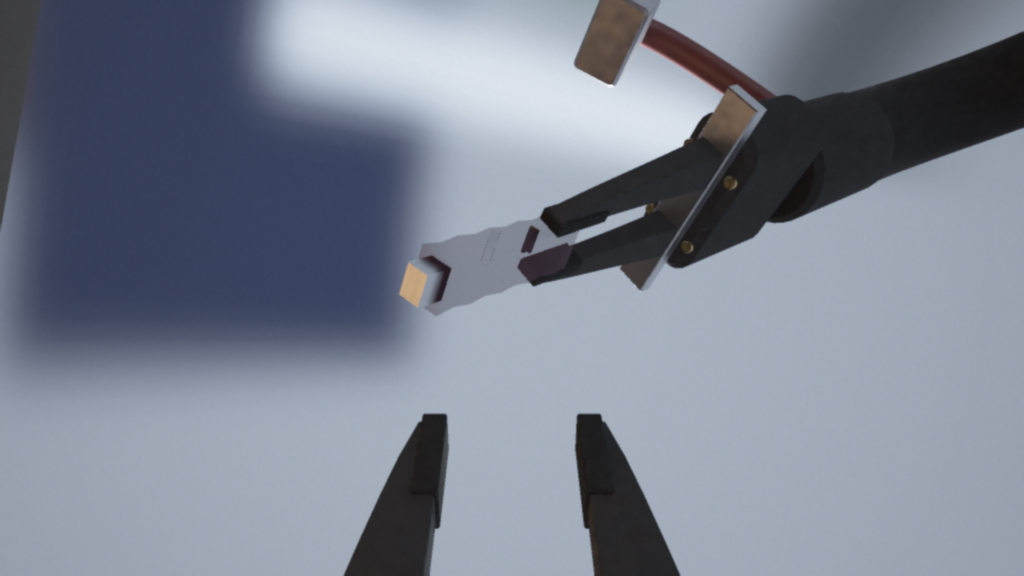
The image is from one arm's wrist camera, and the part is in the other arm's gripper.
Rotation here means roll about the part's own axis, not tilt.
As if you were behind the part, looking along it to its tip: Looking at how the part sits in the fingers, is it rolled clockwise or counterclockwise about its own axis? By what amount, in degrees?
Clockwise, 11.6°
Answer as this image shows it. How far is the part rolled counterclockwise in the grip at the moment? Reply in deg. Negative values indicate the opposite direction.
11.6
